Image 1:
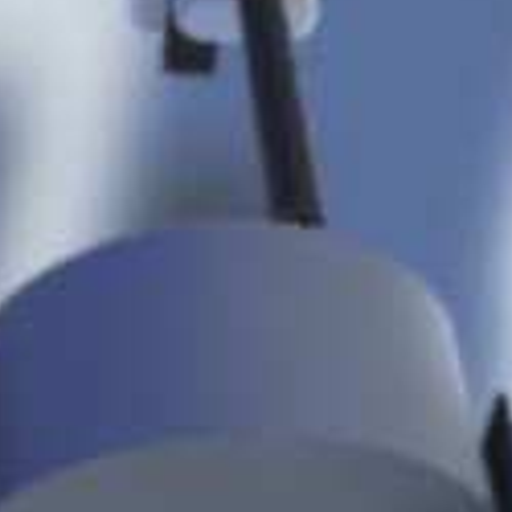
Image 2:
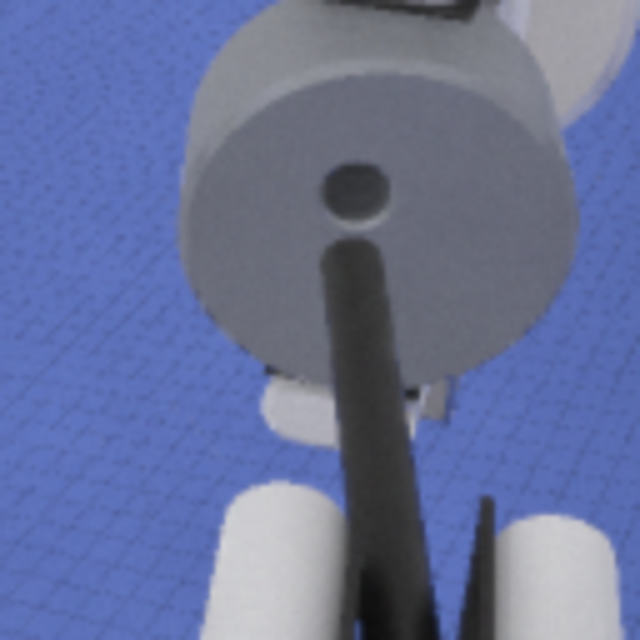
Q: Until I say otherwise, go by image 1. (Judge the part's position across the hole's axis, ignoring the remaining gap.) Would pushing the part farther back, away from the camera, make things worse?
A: Yes

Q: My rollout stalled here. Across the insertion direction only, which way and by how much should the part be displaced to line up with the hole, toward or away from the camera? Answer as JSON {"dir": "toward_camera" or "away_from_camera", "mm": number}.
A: {"dir": "toward_camera", "mm": 3.2}

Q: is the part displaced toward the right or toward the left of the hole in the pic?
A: toward the right

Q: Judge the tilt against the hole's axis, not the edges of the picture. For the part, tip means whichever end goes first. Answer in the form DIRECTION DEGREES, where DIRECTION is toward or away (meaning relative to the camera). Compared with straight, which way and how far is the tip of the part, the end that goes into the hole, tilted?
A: away 3.7

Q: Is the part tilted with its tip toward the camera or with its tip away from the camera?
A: It's tilted 3.7° with its tip away from the camera.

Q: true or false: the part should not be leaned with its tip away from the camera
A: true
